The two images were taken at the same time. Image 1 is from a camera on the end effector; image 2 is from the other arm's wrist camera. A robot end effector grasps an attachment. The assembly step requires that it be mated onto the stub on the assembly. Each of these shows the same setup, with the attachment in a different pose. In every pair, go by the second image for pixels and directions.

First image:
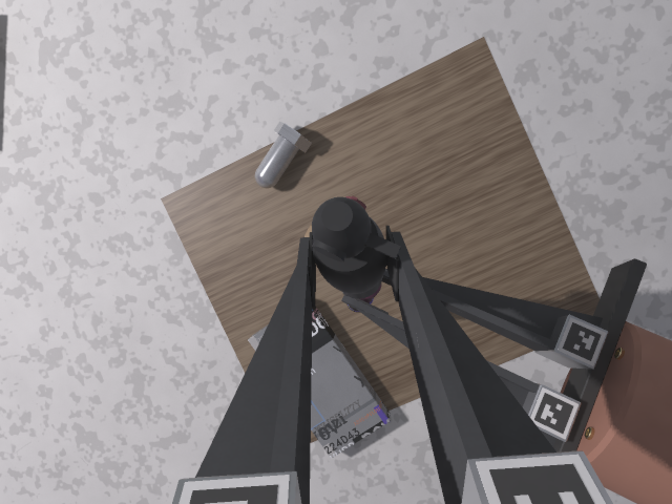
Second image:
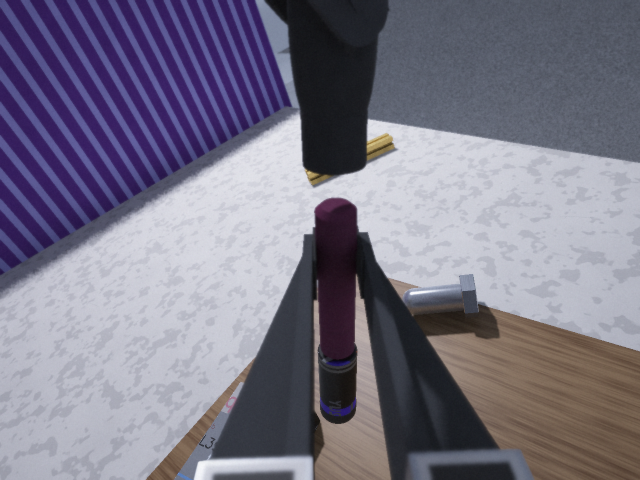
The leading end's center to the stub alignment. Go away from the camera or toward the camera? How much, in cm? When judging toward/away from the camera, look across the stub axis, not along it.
Toward, 0.41 cm
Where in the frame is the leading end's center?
(334, 164)

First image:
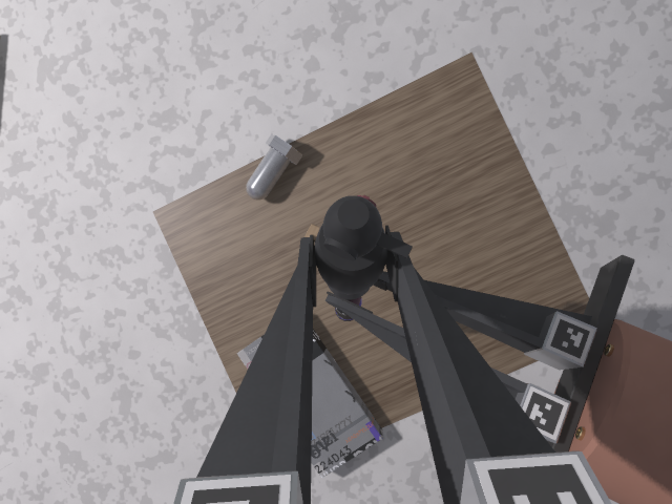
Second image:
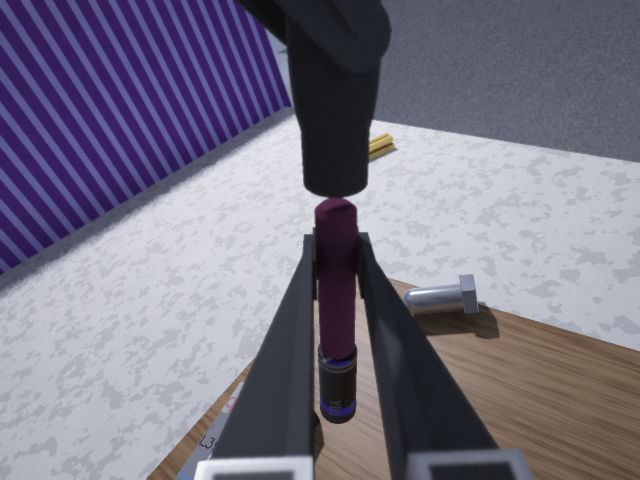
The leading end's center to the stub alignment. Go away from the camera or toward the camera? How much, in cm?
0.00 cm
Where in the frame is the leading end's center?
(335, 182)

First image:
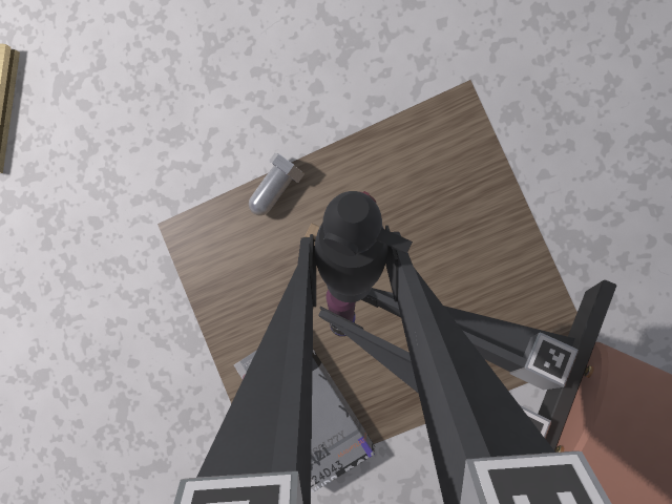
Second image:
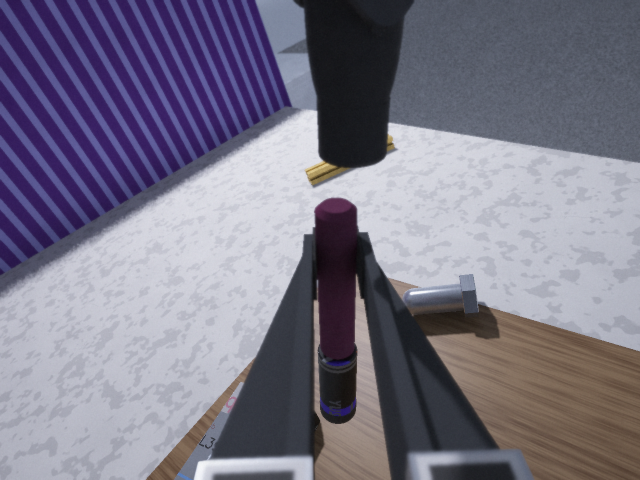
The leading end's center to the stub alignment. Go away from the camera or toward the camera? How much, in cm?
Away, 0.13 cm
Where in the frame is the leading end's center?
(352, 153)
